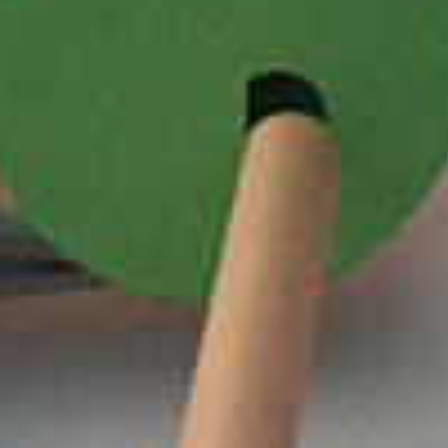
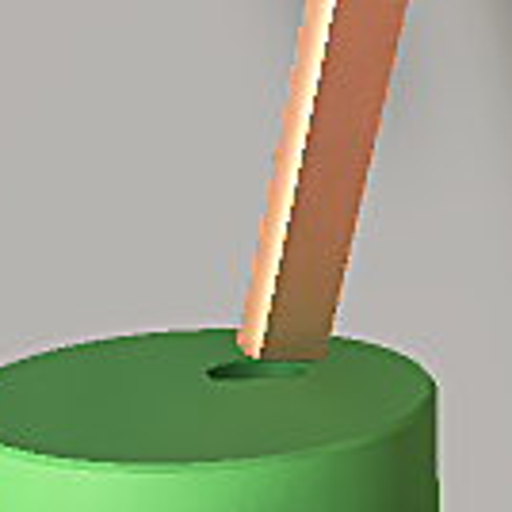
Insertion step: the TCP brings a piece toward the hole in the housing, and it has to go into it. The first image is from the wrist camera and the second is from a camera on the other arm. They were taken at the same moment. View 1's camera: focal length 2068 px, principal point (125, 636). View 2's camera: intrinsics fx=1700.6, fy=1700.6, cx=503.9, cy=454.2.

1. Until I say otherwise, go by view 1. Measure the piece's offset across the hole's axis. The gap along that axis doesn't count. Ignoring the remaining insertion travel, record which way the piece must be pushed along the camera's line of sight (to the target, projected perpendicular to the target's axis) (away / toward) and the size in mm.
Toward, 2.8 mm
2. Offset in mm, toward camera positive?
-2.8 mm
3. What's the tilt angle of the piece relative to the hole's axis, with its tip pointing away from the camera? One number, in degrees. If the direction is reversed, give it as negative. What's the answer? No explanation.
-11
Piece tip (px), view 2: (280, 349)
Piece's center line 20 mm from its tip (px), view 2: (320, 167)
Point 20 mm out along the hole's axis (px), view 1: (292, 188)
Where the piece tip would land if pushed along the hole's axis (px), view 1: (290, 151)
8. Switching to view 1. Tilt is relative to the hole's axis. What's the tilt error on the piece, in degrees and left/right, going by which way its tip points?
12° right
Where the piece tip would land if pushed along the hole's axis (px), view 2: (281, 366)
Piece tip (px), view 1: (292, 156)
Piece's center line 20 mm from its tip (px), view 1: (269, 273)
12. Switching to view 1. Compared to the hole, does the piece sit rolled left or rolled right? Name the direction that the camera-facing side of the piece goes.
Left
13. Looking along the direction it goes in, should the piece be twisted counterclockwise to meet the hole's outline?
No.
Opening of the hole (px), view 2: (256, 370)
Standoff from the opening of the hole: 1.8 mm
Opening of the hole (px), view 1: (277, 124)
